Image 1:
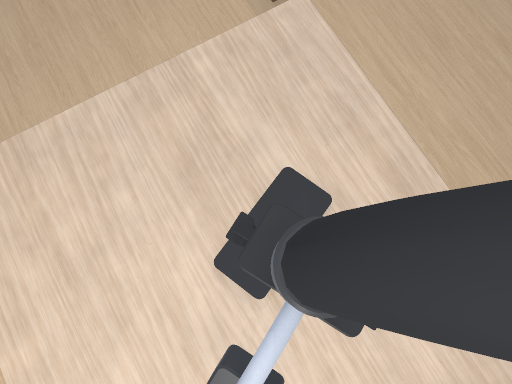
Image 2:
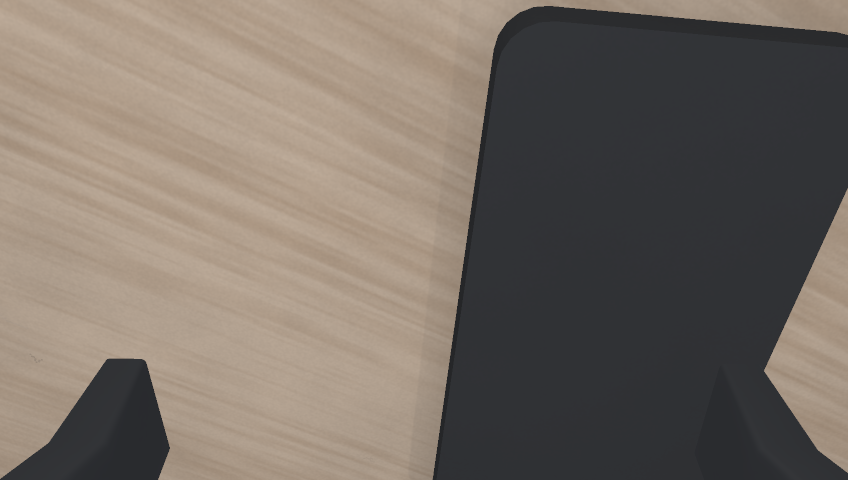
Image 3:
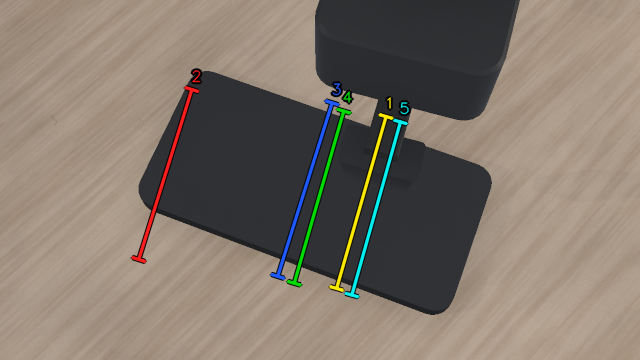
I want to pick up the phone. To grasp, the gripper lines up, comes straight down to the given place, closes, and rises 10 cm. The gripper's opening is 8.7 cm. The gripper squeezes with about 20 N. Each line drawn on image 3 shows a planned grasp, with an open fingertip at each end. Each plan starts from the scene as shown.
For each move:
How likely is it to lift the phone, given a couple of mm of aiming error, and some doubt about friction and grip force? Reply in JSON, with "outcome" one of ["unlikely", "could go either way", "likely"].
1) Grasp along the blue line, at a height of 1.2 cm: {"outcome": "unlikely"}
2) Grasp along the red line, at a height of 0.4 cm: {"outcome": "unlikely"}
